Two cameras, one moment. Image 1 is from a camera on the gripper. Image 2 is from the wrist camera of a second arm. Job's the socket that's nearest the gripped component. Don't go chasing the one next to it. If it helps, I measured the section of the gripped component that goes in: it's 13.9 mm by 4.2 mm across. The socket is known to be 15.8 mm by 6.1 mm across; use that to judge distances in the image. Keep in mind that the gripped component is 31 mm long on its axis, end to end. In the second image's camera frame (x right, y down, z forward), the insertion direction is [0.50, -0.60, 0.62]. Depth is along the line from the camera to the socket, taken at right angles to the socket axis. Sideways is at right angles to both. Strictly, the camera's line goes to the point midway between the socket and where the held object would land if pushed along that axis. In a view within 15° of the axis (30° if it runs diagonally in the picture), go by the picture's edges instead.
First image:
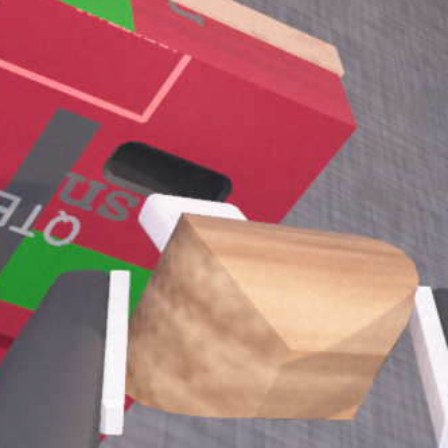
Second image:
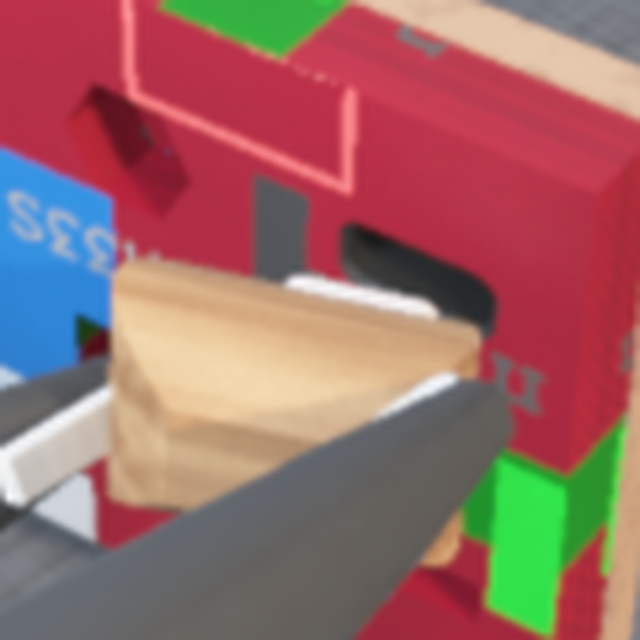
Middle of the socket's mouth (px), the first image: x=168, y=179
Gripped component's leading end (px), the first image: x=187, y=212
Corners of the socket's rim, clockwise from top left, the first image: x=126, y=141, x=232, y=183, x=207, y=214, x=102, y=175
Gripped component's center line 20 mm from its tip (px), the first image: x=267, y=315
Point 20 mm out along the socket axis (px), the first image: x=185, y=292
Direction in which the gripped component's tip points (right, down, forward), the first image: [-0.43, -0.48, 0.77]
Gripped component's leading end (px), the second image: x=361, y=309
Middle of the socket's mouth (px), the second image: x=416, y=281
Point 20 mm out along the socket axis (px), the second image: x=292, y=399
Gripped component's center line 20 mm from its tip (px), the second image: x=290, y=410
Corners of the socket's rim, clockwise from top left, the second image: x=345, y=222, x=491, y=287, x=488, y=339, x=344, y=275
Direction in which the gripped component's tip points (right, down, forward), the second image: [0.23, -0.51, 0.83]
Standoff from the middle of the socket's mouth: 9.2 mm
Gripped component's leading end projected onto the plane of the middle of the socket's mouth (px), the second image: x=417, y=256
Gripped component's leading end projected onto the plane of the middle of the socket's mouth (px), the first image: x=179, y=164
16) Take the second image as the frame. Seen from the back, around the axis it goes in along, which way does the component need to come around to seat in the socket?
Clockwise
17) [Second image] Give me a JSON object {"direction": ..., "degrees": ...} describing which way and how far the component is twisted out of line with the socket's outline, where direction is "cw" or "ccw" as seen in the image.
{"direction": "ccw", "degrees": 3.2}
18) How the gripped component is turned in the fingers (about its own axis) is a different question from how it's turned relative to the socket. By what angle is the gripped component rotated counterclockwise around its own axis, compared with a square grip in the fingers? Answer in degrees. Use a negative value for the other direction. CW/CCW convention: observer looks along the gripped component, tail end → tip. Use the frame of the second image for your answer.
-22.4
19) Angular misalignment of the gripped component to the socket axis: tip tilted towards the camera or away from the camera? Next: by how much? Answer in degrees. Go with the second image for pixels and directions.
19.3 deg away
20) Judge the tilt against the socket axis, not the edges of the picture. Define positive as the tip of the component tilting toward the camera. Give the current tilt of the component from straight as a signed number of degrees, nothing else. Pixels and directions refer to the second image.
-19.3
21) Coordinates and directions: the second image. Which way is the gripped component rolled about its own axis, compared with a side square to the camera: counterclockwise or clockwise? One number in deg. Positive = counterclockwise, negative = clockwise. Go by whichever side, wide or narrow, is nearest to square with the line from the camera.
27.1
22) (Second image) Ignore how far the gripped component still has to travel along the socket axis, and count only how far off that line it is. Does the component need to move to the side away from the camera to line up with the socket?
Yes
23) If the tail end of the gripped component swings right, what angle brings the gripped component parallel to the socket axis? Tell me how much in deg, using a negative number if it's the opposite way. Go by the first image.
-20.1
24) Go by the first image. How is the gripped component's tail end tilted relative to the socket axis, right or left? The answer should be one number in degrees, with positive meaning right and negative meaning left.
20.1
